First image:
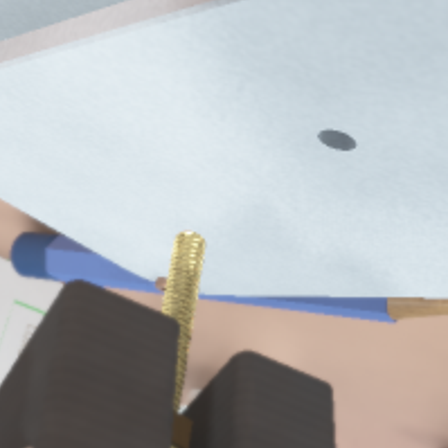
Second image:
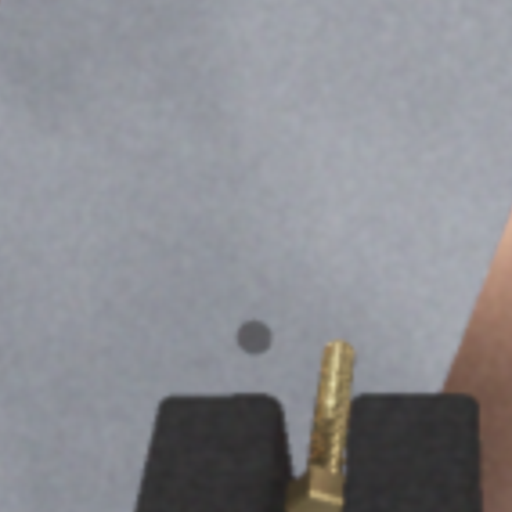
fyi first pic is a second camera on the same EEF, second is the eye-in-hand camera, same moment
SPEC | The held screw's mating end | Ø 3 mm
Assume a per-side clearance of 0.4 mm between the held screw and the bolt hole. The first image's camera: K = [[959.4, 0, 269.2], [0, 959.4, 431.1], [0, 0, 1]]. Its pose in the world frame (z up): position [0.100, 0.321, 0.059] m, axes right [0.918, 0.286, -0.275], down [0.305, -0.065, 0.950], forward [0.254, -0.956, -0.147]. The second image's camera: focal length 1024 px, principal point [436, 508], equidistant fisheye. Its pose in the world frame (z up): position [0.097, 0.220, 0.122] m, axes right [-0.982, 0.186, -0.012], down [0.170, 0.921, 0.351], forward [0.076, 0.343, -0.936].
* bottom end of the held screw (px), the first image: [190, 240]
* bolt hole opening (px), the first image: [337, 140]
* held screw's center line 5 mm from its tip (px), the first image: [183, 284]
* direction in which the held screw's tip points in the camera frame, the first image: [0.09, -0.87, 0.48]
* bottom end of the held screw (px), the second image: [339, 352]
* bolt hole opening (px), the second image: [254, 337]
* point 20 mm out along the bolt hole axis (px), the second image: [213, 382]
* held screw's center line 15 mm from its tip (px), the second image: [325, 459]
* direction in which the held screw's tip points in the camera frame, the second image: [0.00, -0.68, 0.73]
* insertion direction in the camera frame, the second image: [0.01, -0.35, 0.94]
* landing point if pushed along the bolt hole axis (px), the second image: [354, 323]
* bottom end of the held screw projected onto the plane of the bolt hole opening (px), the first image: [236, 94]
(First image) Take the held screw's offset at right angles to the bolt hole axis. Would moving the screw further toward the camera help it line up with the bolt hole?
No
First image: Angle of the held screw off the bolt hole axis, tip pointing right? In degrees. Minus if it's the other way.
-7
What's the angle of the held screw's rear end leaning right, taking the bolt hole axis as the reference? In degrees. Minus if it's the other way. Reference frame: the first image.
+7
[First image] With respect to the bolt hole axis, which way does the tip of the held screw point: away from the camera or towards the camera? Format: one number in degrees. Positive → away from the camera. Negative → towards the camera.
+21
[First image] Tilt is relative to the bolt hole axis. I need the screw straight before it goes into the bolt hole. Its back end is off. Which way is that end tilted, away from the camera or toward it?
Toward the camera.
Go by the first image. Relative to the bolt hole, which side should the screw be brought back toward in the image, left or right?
Right
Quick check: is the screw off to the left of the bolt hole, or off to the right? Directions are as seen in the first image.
It's off to the left.
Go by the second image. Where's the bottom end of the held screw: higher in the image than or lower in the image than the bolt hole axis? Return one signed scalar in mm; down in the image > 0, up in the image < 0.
-1.4
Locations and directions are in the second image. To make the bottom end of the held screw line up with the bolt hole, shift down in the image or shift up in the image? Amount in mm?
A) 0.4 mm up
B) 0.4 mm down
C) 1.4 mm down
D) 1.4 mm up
C
